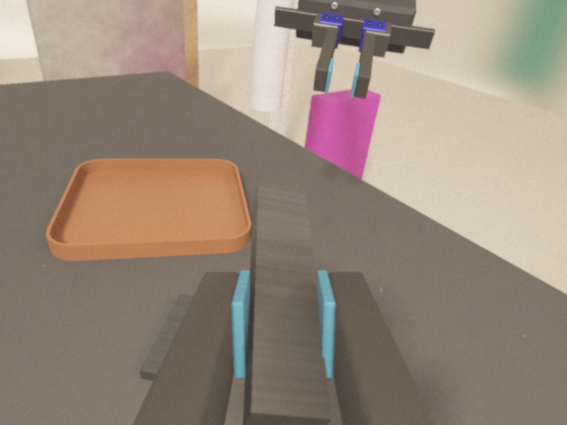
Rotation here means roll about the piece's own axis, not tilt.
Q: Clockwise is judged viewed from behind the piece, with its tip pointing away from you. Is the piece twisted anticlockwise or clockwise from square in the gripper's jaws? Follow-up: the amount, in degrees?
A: 15 degrees clockwise
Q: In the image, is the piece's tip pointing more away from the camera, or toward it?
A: away
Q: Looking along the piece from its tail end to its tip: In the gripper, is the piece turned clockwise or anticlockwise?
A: clockwise
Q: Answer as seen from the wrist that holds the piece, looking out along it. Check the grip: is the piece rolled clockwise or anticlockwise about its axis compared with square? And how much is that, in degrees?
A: 15 degrees clockwise
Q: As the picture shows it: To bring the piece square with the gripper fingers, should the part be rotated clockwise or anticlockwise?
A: anticlockwise
